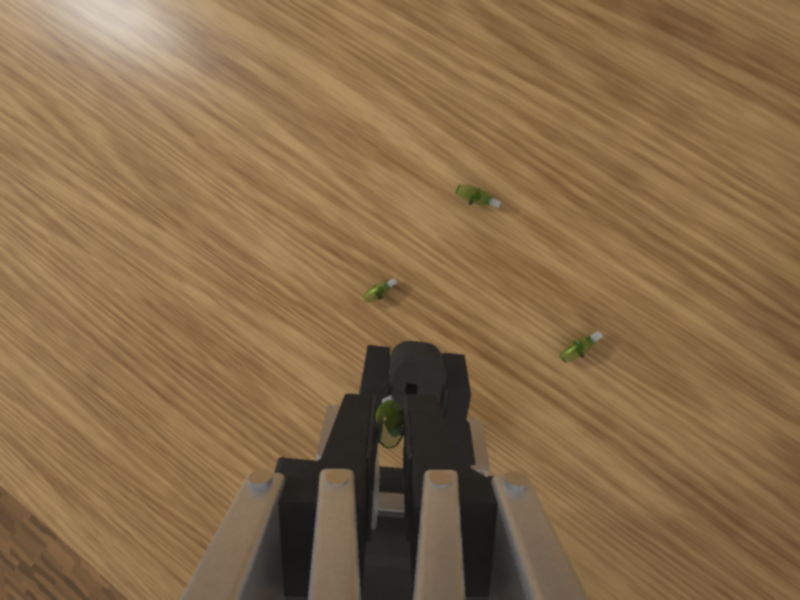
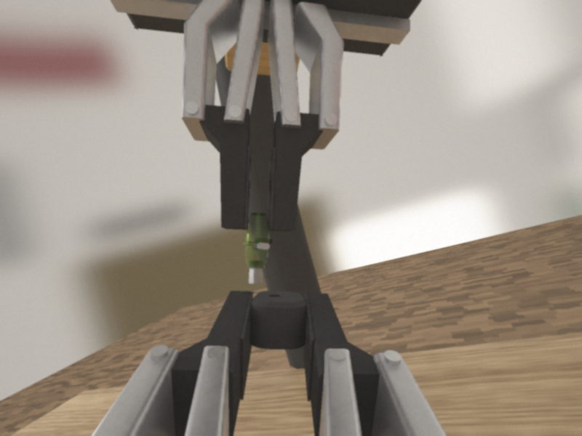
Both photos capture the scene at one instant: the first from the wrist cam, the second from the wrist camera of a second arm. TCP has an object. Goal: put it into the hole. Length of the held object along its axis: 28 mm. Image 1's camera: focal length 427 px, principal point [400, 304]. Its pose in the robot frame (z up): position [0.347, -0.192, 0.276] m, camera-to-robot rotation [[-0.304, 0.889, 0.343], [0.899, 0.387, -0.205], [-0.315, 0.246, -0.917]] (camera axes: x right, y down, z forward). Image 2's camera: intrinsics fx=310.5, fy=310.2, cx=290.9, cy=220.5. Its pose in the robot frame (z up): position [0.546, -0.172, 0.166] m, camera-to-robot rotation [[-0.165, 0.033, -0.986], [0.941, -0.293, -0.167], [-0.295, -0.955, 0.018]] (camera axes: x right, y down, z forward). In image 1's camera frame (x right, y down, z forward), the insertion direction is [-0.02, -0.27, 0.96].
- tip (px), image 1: [389, 402]
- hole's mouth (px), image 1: [411, 389]
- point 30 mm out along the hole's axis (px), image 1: [415, 437]
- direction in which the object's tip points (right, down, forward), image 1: [-0.03, -0.15, 0.99]
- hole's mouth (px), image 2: [274, 295]
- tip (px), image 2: [255, 283]
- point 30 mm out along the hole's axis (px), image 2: [277, 220]
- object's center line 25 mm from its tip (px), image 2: [258, 220]
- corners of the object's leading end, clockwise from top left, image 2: [248, 283], [257, 283], [262, 283], [253, 283]
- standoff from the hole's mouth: 5 mm
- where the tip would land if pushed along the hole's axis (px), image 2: [254, 296]
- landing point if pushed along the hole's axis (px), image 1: [389, 395]

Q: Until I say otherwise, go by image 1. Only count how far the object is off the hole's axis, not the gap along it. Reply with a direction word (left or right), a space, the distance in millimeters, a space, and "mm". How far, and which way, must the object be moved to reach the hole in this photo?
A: right 8 mm

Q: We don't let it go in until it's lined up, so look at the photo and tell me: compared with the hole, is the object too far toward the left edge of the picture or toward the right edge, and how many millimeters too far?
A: Toward the left edge, 8 mm

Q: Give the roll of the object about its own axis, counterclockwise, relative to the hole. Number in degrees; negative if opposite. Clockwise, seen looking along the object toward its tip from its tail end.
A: 34

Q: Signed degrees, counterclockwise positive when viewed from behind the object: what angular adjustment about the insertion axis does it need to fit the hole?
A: -34

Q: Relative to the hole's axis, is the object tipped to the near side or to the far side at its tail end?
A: near side

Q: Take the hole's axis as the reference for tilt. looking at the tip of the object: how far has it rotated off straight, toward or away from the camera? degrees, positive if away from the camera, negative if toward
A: +7°

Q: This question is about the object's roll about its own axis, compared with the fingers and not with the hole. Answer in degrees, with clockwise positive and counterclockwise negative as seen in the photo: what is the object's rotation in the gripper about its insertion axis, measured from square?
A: -28°

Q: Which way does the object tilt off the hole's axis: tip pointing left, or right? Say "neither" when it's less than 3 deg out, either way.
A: neither

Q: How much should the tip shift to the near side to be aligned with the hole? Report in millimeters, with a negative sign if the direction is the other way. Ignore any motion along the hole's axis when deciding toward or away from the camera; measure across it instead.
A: 2

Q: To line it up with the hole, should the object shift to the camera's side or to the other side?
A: the camera's side

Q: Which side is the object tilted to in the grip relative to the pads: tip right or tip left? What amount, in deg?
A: left, 1 deg

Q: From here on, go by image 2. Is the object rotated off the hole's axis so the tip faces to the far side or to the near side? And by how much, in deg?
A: near side, 7 deg
